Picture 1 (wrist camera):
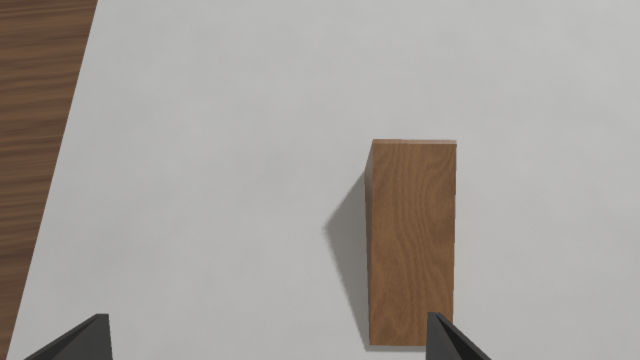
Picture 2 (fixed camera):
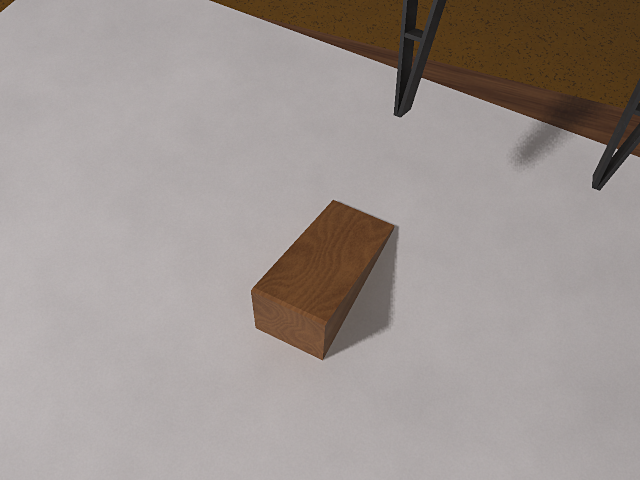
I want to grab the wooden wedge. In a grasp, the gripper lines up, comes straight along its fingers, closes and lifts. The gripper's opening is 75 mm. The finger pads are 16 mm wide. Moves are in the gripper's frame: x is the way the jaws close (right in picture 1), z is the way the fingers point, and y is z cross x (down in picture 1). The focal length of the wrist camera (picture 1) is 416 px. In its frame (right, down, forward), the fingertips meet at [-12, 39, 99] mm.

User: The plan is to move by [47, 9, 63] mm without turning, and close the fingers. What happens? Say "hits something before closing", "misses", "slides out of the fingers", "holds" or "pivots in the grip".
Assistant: misses

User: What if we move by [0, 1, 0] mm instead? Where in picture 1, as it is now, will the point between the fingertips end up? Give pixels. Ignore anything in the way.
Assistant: [269, 348]

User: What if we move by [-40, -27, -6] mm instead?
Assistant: [74, 243]

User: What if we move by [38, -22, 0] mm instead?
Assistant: [431, 255]

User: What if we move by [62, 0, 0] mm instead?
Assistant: [529, 342]
